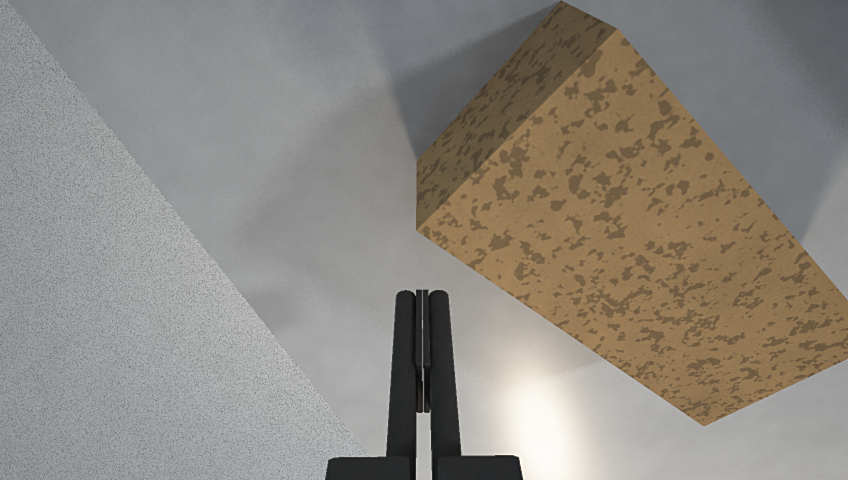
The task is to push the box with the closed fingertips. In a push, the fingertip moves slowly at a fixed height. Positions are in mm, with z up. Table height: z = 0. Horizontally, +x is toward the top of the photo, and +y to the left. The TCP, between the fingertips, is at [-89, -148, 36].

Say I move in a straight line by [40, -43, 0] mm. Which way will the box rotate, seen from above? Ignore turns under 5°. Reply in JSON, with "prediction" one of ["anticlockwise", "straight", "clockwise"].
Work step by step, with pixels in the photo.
The push goes from [422, 313] to [574, 212].
In the photo, it goes mostly right.
The center of mass is at [644, 249]. Projected to the push's height, it's at [664, 277].
The push's line passes above the center of mass.
Pushing right, above the center of mass, turns it clockwise.
Answer: {"prediction": "clockwise"}
